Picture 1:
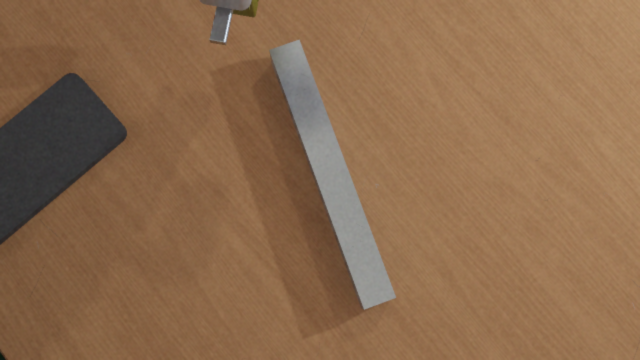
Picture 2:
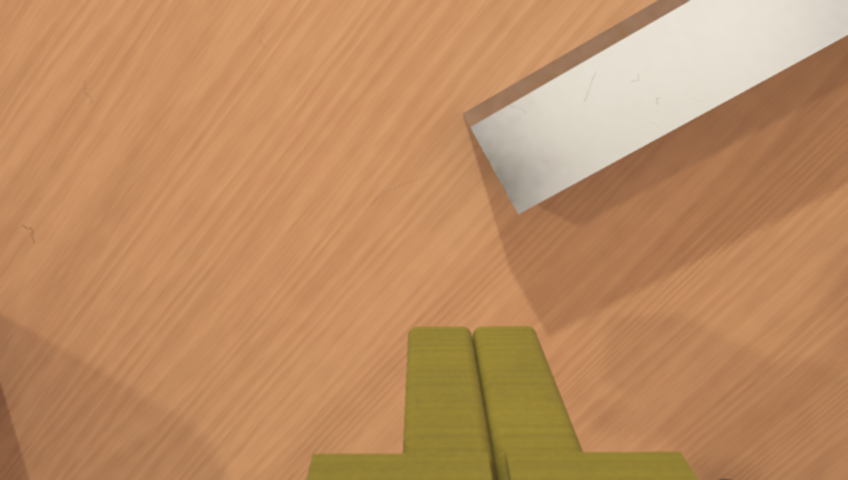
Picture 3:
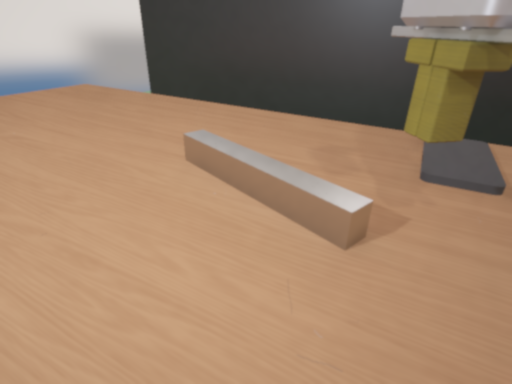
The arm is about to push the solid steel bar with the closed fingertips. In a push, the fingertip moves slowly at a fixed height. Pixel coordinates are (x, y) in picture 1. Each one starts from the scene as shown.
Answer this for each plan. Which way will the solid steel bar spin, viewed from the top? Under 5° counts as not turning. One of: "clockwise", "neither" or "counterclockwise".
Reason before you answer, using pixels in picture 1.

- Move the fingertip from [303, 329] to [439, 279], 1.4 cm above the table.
Center of mass: [330, 173]
Looking along the push, its line passes 10.8 cm right of the center of mass.
Pushing on the right turns it counterclockwise.
Answer: counterclockwise

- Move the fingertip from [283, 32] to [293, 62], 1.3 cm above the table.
Center of mass: [330, 173]
The line of the push goes through the center of mass.
That leaves almost no lever to turn it.
Answer: neither
